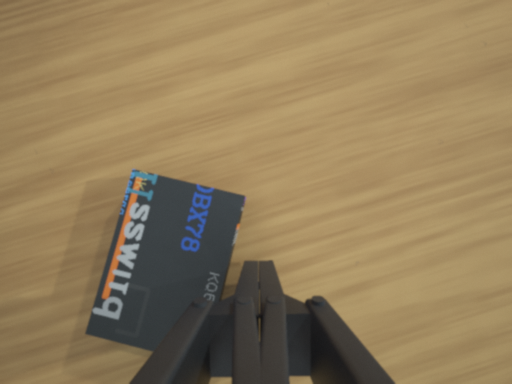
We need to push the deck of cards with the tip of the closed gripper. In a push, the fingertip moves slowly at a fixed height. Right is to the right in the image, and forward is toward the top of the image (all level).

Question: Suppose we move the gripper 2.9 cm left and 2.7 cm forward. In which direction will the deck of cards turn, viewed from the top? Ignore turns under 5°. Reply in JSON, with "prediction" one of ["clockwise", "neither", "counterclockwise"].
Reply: {"prediction": "counterclockwise"}

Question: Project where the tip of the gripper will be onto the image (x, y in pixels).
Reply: (205, 230)
